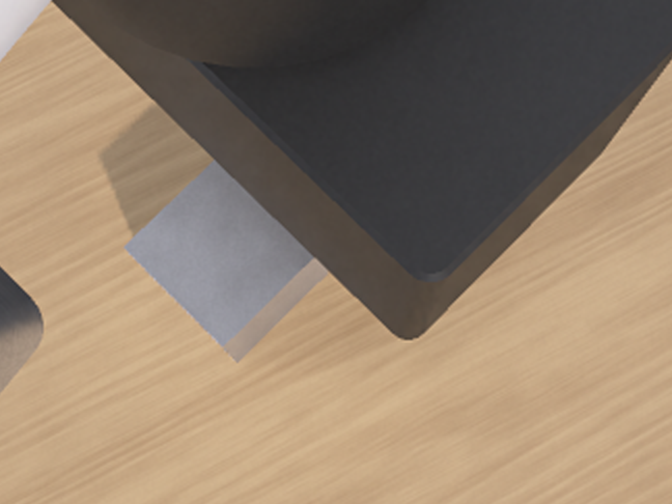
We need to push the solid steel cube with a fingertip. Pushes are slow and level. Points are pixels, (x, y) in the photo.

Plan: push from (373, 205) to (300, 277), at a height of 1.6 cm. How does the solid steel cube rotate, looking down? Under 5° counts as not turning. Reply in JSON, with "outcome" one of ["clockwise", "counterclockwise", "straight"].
{"outcome": "clockwise"}
